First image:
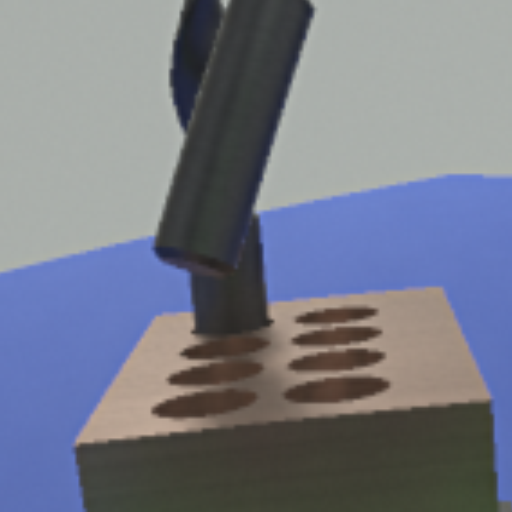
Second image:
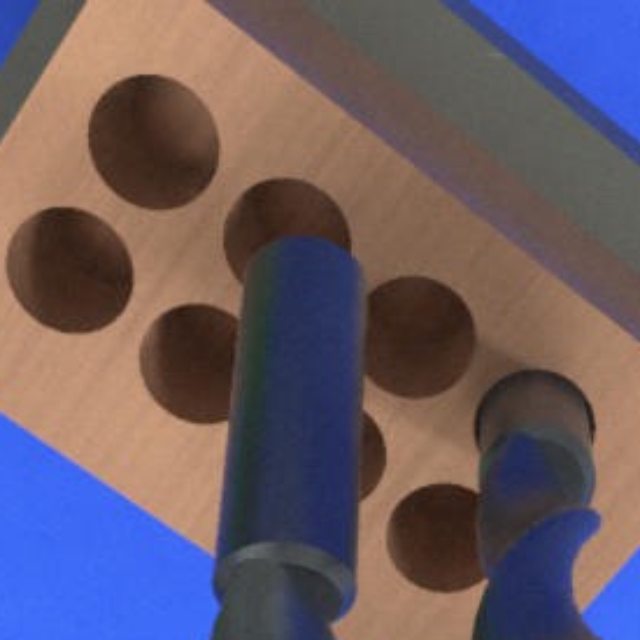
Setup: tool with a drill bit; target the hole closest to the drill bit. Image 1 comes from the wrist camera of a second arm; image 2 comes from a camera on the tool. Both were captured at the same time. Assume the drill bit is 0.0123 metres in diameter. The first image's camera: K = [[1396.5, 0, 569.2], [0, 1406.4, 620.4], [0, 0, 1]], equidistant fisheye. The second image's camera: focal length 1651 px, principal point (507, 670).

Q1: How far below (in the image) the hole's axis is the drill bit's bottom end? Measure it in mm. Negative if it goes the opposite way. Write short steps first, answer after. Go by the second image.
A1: Leading end at (306, 277), hole at (287, 243)
Gap along the axis ≈ 14.7 mm
Pushed straight in, it lands at (320, 246)
Its miss has a component of 3.2 px down in the image
Scale that way ≈ 9.36 px/mm
Offset = 3.2 / 9.36 = 0.3 mm
Answer: 0.3
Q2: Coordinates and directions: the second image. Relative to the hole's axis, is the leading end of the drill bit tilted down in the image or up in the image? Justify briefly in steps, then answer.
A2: Leading end at (306, 277)
30 mm back along its center line: (290, 499)
If it were straight, that would be at (266, 359)
The difference has a component of 151.6 px down in the image
At about 11.11 px/mm, that's 151.6 / 11.11 = 13.6 mm
Its back end leans asin(13.6 / 30) = 27° that way, so its leading end points up in the image
Answer: Up
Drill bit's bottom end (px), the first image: (191, 267)
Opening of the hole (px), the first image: (215, 373)
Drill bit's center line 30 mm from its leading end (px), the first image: (252, 66)
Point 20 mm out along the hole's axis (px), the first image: (199, 230)
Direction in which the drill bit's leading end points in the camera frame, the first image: [-0.25, 0.97, 0.04]
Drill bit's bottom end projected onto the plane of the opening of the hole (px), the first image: (203, 370)
